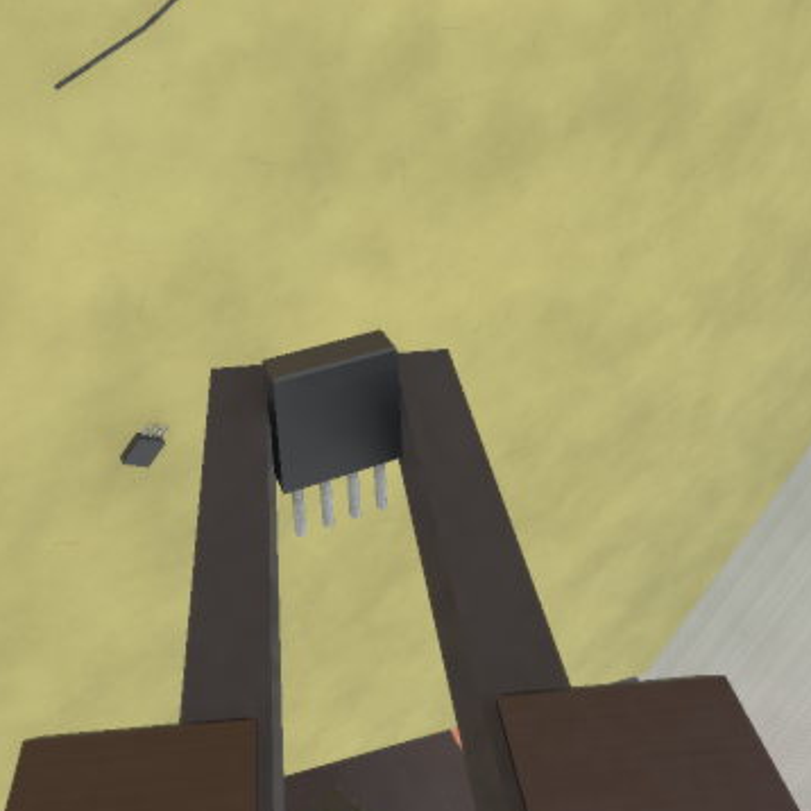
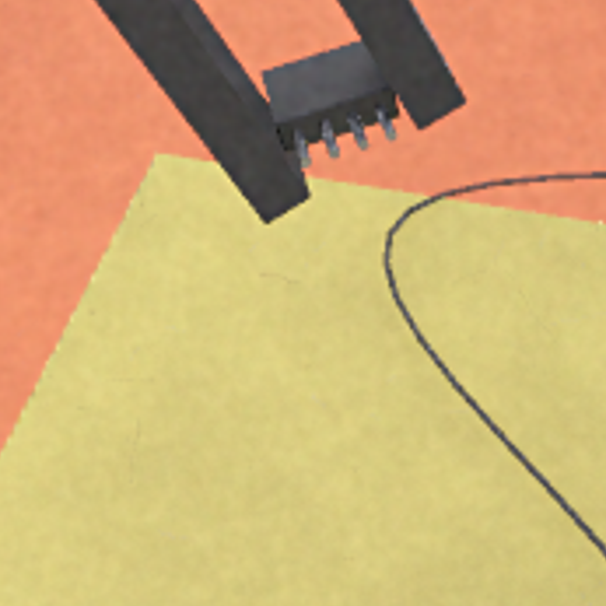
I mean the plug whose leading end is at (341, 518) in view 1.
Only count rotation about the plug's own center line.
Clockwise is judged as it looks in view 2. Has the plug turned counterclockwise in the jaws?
No
